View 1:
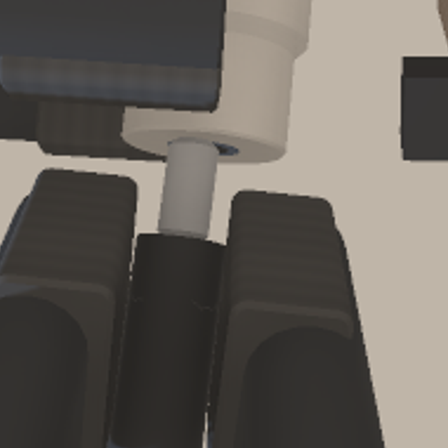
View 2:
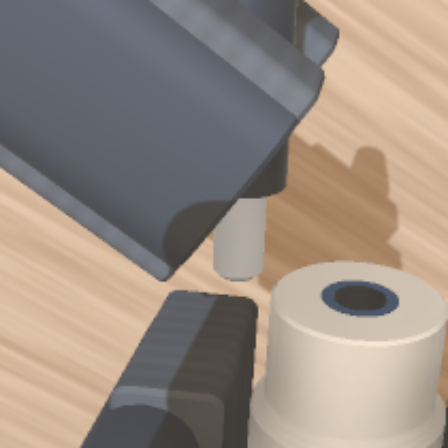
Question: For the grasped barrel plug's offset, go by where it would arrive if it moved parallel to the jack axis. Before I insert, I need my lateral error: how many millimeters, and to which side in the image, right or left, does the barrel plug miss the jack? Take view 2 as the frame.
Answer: 14 mm, left

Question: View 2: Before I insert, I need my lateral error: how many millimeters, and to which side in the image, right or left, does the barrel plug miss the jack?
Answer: 14 mm, left
